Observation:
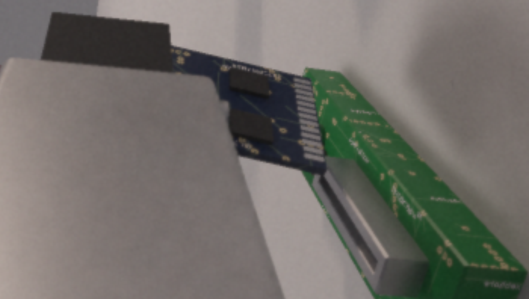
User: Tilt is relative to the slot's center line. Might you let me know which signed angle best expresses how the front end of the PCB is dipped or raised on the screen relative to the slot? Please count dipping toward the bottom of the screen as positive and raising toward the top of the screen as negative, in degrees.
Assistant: +6°
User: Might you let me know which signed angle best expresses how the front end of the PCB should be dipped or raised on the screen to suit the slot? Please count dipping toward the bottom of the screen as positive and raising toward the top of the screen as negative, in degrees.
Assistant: -6°
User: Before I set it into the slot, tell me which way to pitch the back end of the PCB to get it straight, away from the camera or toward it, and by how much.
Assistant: Toward the camera by 4°
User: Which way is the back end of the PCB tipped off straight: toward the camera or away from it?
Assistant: The back end is tipped away from the camera.
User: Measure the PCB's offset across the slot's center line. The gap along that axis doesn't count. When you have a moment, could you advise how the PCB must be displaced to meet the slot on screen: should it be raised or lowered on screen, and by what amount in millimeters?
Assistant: Lowered, 17 mm
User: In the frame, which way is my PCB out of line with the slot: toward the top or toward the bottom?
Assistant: top
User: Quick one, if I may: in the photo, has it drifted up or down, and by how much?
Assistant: Up, 17 mm
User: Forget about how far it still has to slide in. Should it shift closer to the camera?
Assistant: Yes
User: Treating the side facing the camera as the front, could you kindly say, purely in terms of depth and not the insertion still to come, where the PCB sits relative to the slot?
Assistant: Behind it
